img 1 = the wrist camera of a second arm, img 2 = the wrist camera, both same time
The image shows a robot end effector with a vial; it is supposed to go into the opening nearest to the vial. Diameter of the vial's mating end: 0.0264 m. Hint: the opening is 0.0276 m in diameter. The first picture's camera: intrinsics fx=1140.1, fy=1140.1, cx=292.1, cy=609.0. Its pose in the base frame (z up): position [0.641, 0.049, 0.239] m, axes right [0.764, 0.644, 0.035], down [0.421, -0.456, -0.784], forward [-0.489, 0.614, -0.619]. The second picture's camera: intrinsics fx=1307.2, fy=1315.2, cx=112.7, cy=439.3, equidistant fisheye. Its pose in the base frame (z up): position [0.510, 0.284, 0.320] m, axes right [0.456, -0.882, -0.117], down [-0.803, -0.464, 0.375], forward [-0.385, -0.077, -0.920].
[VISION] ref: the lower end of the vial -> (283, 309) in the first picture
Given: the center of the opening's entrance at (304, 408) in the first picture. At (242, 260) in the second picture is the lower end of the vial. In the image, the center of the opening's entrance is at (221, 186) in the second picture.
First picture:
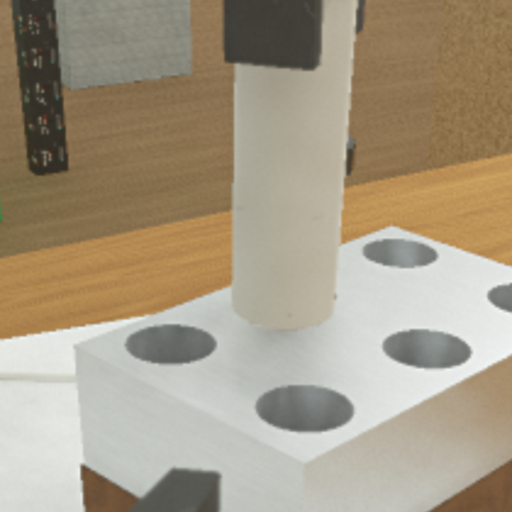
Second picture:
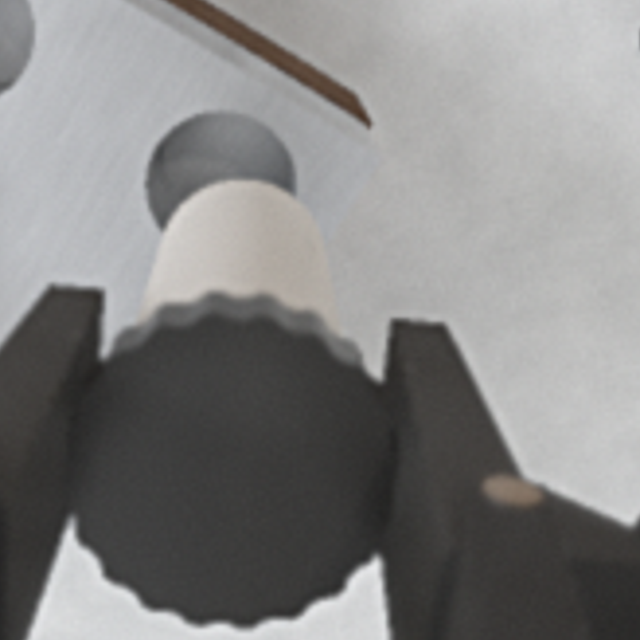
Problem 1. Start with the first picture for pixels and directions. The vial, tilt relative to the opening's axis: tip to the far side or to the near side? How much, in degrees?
1° to the far side
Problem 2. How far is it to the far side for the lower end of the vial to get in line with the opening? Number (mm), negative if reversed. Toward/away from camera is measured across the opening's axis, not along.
+3.4
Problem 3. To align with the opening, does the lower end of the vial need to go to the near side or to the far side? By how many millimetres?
3.4 mm to the far side
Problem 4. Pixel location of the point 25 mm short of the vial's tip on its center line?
(287, 213)
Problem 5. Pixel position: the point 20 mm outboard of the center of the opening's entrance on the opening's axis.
(308, 340)
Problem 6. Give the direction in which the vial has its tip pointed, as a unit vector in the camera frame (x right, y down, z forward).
[-0.05, 0.78, 0.63]
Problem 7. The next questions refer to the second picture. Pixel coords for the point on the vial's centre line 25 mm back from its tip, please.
(240, 302)
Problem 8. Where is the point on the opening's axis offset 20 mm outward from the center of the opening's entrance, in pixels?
(216, 209)
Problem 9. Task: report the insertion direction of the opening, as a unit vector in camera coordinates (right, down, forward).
[0.12, -0.37, 0.92]
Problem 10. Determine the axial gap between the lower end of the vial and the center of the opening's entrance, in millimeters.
29.8
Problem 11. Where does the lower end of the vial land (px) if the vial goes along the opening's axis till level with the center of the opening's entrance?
(246, 220)
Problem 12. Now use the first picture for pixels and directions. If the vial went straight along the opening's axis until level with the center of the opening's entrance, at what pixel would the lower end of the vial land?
(279, 412)
